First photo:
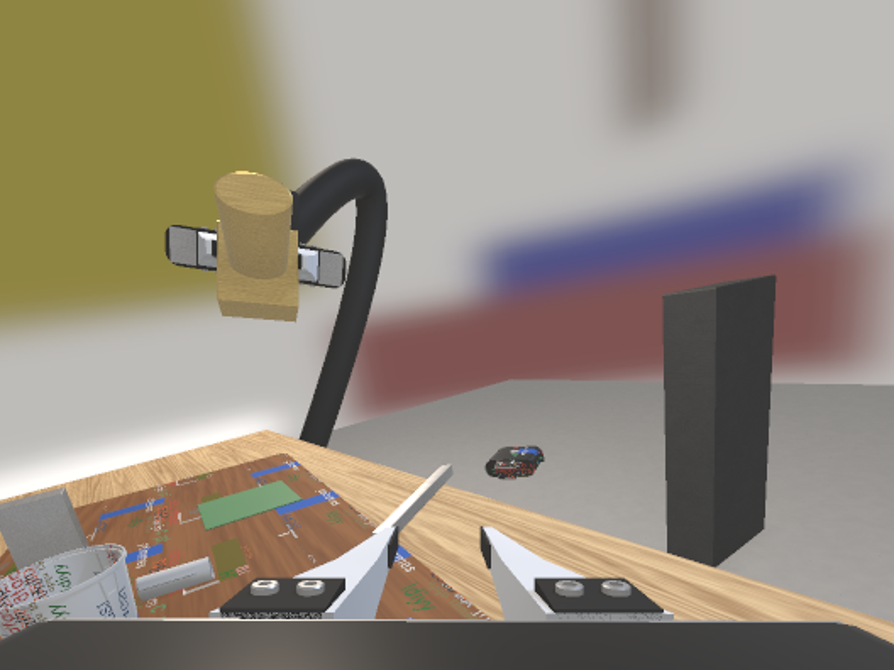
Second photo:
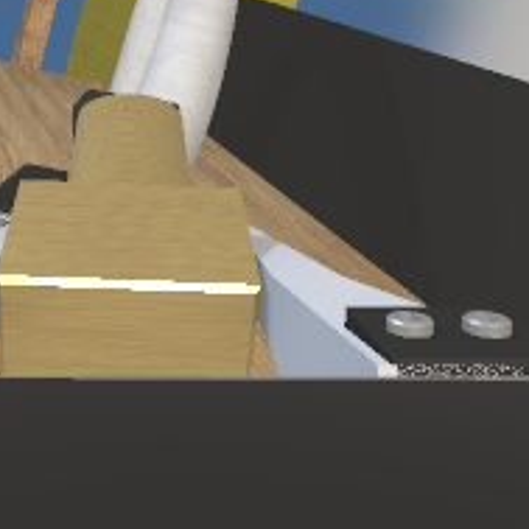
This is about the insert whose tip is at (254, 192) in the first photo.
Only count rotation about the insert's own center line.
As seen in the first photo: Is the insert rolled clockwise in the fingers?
No
